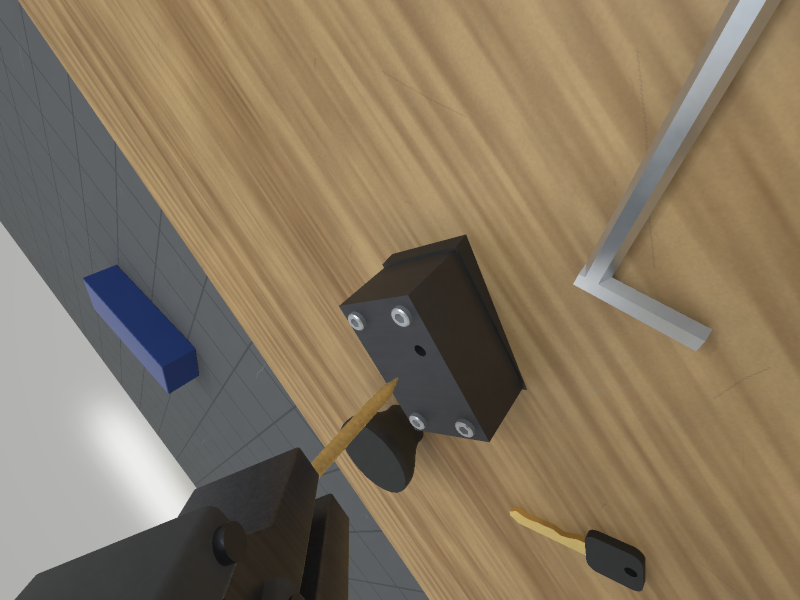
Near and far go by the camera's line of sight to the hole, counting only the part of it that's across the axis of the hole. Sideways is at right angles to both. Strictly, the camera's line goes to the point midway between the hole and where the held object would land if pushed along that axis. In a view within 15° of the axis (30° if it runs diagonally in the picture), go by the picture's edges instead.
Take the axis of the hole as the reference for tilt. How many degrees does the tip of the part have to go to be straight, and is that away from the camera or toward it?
2°, toward the camera
